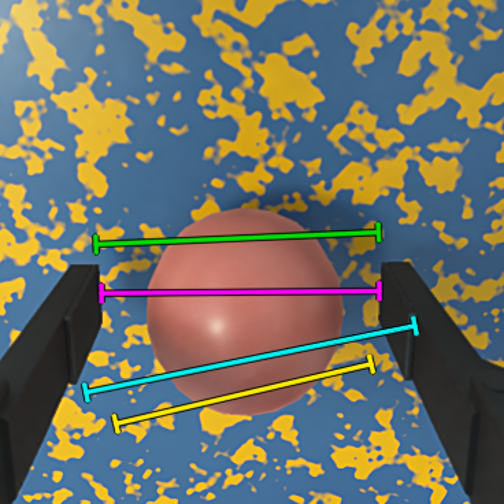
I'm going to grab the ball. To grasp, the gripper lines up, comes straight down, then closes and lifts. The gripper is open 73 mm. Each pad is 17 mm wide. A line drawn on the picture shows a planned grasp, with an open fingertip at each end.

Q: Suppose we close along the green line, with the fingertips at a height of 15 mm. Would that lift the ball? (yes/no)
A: yes
